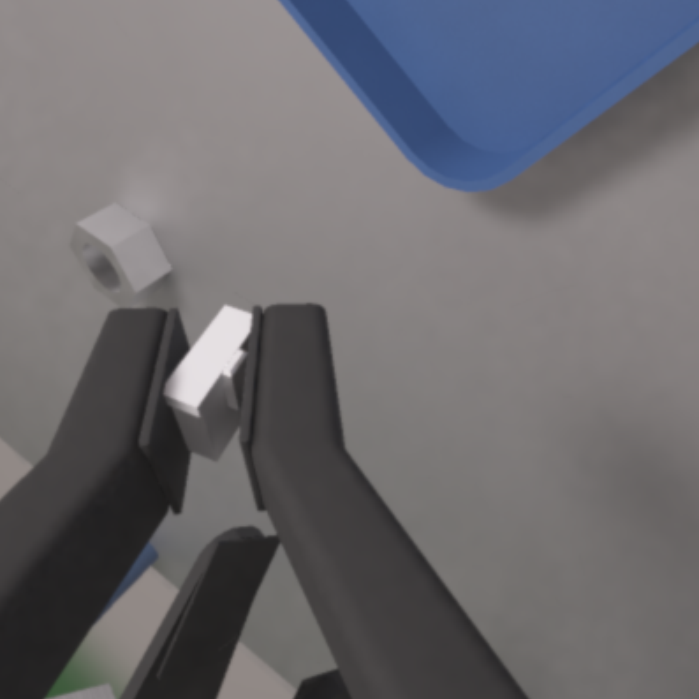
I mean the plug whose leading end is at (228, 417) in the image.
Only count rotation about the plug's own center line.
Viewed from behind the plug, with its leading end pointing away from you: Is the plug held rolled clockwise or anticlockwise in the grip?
Clockwise
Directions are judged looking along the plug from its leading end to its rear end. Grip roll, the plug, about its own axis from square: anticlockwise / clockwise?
Anticlockwise
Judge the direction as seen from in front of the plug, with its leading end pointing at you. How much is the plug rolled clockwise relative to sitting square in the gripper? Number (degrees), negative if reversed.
-25
